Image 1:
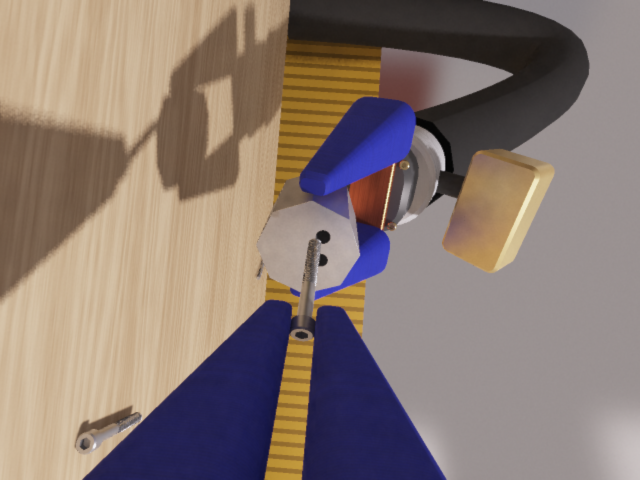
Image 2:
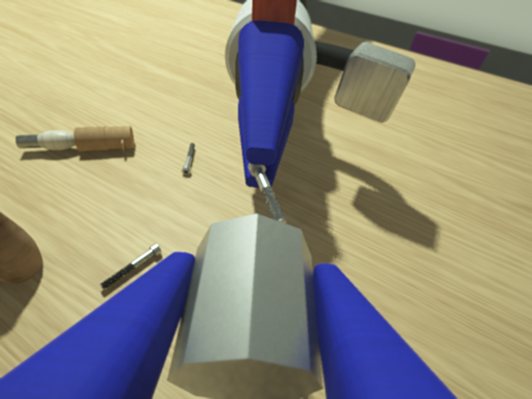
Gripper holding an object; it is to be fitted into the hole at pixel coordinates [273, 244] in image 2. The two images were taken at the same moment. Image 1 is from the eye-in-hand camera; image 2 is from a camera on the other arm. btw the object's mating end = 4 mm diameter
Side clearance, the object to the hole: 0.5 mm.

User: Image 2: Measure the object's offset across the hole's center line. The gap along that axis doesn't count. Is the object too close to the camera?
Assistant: No.
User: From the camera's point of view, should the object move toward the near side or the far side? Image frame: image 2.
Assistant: Toward the near side.
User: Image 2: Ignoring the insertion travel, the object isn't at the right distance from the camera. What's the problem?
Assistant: It's too far from the camera.
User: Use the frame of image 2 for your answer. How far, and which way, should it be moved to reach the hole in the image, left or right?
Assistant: 2 mm left
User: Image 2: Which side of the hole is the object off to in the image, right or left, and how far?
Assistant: Right, 2 mm
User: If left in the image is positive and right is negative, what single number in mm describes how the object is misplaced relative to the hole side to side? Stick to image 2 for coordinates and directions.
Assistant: -2 mm
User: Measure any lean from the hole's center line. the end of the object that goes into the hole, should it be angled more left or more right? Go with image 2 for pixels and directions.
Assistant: left
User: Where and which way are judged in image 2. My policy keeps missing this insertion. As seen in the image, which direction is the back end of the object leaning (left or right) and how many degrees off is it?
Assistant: Left, 18 degrees
